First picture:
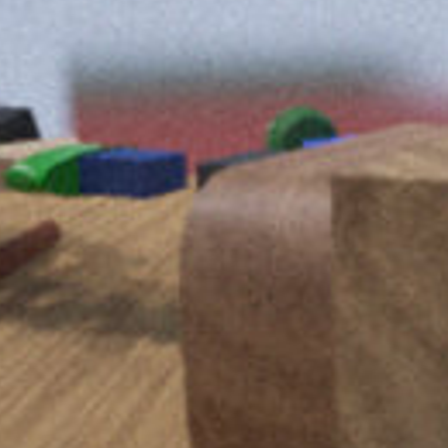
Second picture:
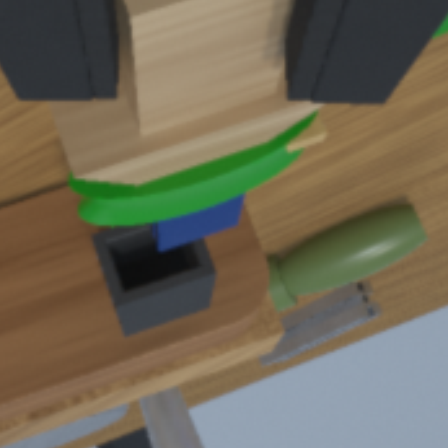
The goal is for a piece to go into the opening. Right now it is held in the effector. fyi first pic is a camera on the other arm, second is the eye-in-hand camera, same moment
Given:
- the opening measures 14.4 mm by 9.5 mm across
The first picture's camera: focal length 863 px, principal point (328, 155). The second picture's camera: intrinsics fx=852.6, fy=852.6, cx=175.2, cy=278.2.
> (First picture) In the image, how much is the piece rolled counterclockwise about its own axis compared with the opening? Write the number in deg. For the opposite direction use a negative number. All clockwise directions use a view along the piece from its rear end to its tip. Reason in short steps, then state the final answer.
Across its tip, its midline runs from (167, 156) to (169, 193)
Matched to the opening, that would run from (167, 156) to (169, 193)
So it's rolled about 0°
=> 0

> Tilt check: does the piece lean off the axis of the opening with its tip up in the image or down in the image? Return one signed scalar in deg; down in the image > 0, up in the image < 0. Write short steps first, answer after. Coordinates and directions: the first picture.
Tip at (168, 175)
30 mm back along its center line: (60, 168)
If it were straight, that would be at (60, 168)
The difference has a component of 0.0 px down in the image
At about 4.58 px/mm, that's 0.0 / 4.58 = 0.0 mm
Its rear end leans asin(0.0 / 30) = 0° that way
=> 0

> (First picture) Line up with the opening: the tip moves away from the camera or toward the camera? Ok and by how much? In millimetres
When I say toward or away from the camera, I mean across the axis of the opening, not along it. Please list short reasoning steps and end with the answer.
The first picture: tip at (168, 175), opening at (229, 193)
The second picture: tip at (189, 216), opening at (153, 253)
Let g be the gap along the axis, d the offset away from the first picture's camera, and s the offset downward in the first picture
s ≈ -2.7 mm
In the first picture it looks 12.5 mm out along the axis: 0.81 g - 0.58 d - 0.01 s = 12.5
In the second picture it looks 6.1 mm across the axis (right is positive): 0.89 d - 0.45 s = 6.1
Solving: g = 19.3 mm, d = 5.5 mm
=> toward, 5.5 mm
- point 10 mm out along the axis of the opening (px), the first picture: (186, 190)
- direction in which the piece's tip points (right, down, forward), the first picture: [0.87, 0.04, -0.49]
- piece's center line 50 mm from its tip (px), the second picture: (200, 57)
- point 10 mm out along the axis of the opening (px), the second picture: (152, 237)
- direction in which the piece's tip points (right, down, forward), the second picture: [-0.01, 0.25, 0.97]
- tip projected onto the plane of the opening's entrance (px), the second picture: (187, 250)
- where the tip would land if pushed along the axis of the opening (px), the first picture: (247, 180)
